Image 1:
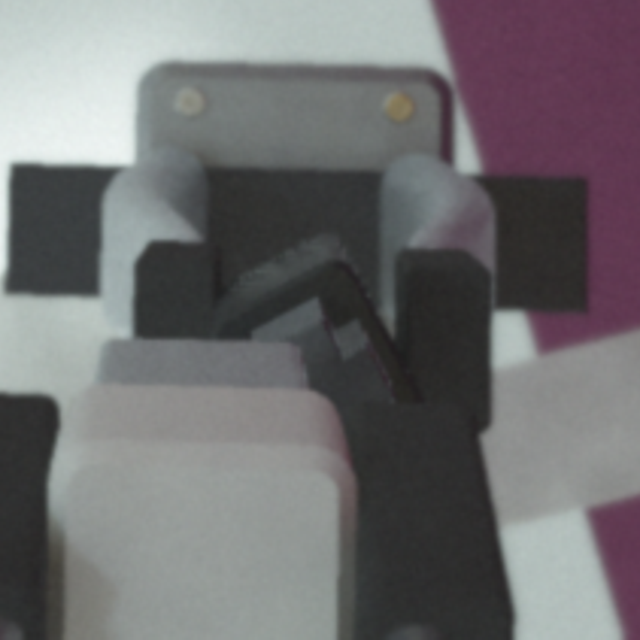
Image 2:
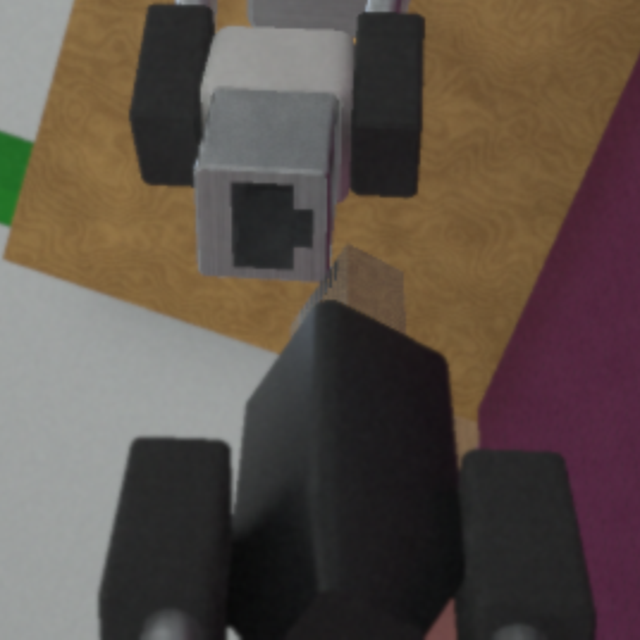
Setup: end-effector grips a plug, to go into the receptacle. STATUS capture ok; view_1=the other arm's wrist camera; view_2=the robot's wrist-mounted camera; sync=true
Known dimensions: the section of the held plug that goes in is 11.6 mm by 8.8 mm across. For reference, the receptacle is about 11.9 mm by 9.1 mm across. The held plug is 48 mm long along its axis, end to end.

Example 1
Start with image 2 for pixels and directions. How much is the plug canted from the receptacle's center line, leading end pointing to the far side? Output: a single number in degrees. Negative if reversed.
7
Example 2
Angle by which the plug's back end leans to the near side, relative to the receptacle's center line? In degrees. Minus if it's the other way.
7
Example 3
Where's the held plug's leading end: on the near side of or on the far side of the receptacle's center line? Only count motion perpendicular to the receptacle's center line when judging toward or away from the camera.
Near side
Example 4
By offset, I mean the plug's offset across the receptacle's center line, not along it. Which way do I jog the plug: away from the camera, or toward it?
away
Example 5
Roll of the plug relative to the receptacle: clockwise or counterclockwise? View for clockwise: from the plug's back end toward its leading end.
Clockwise
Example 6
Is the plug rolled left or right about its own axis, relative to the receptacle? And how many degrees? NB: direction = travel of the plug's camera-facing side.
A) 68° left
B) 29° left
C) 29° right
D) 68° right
C
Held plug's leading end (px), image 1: (321, 403)
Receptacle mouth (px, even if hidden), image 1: (198, 444)
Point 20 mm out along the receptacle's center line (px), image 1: (197, 367)
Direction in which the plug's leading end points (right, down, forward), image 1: [-0.07, -0.11, -0.99]
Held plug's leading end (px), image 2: (346, 297)
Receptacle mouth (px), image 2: (262, 226)
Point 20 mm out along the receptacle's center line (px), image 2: (242, 349)
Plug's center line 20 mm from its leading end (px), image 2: (345, 418)
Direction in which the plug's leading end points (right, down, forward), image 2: [0.06, -0.39, 0.92]
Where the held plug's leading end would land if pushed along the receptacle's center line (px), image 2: (351, 230)
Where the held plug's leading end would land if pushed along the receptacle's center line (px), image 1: (332, 449)
